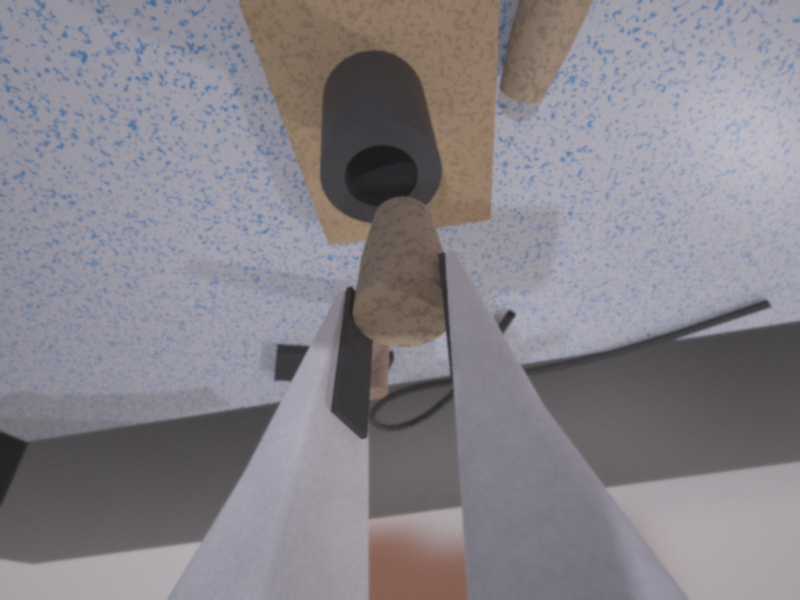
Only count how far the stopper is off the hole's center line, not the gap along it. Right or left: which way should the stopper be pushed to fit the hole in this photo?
It should be pushed to the left.
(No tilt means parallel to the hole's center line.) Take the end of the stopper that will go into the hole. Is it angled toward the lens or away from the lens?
Away from the lens
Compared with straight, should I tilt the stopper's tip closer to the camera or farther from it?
Closer to the camera.
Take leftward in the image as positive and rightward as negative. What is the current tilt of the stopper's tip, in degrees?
-4°
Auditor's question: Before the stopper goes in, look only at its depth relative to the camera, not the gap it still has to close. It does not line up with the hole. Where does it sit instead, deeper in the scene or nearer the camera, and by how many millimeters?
Deeper in the scene, 2 mm
